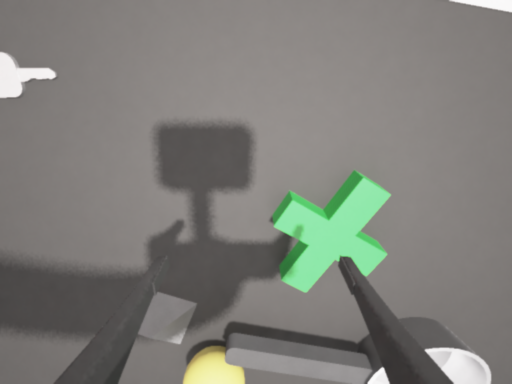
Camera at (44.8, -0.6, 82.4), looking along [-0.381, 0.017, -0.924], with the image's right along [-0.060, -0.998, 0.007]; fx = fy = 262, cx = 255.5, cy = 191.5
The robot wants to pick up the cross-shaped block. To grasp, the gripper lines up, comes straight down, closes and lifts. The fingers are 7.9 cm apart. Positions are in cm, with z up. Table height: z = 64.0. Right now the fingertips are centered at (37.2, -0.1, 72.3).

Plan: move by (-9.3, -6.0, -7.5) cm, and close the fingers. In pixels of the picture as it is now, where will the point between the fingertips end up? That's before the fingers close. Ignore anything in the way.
(330, 291)

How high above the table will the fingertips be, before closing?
0.9 cm

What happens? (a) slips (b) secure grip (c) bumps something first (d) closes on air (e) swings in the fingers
d
